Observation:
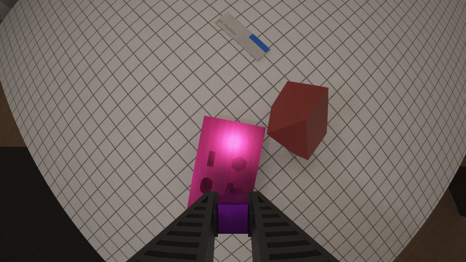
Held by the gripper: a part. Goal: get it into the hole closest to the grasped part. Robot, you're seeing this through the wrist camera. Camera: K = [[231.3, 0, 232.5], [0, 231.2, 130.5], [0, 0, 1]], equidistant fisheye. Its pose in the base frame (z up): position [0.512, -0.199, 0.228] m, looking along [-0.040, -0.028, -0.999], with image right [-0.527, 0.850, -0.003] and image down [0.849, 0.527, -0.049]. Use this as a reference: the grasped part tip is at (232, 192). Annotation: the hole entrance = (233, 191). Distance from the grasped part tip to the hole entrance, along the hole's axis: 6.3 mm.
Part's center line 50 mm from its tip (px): (232, 203)
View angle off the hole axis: 12°
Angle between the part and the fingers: 30°
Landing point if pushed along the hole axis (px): (233, 191)
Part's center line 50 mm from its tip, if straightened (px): (232, 209)
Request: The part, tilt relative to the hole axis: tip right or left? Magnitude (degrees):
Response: 0°
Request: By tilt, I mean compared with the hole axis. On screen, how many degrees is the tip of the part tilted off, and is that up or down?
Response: 5°, down
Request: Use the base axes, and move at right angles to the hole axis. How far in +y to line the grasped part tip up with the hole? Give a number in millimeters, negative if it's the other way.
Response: 1
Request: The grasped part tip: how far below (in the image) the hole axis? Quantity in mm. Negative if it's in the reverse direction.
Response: 0
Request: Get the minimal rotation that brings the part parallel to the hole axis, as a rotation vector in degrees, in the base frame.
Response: [-2, 4, 0]
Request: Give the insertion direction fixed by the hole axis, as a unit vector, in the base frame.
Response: [0.00, 0.00, -1.00]
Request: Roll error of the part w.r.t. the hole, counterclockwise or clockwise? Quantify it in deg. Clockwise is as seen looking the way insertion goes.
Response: Counterclockwise, 11°
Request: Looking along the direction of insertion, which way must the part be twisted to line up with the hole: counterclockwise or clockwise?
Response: clockwise
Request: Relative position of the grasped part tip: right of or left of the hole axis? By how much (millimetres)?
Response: Left, 1 mm
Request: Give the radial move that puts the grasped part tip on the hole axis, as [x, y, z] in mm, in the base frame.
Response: [-0.2, 0.6, 0.0]
